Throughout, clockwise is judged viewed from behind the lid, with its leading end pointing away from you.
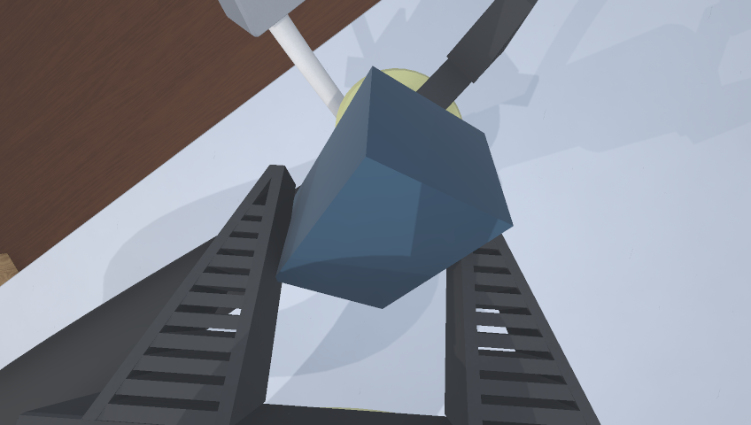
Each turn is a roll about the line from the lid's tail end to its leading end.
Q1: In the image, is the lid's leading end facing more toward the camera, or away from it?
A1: Away

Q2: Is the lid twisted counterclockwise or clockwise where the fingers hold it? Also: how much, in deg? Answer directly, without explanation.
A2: Clockwise, 29 deg
